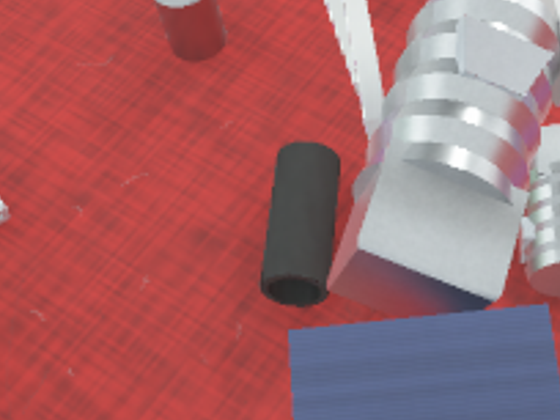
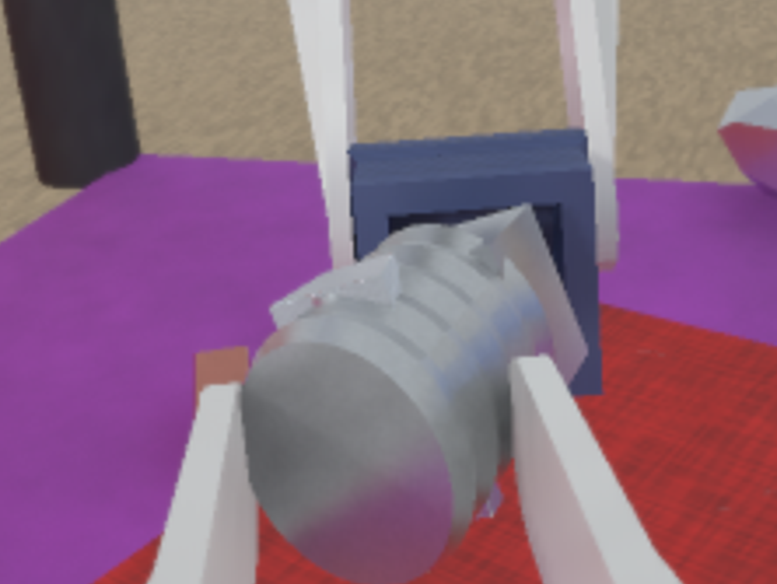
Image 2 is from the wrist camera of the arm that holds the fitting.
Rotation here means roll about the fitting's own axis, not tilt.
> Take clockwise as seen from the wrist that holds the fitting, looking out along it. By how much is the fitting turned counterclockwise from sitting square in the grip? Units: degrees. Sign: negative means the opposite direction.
+19
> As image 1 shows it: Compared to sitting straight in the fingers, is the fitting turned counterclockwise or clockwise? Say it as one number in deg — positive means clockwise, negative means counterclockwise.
+19
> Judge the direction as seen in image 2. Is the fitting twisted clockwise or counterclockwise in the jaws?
Counterclockwise
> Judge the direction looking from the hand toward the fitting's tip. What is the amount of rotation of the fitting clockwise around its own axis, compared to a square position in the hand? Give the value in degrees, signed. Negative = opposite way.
-19
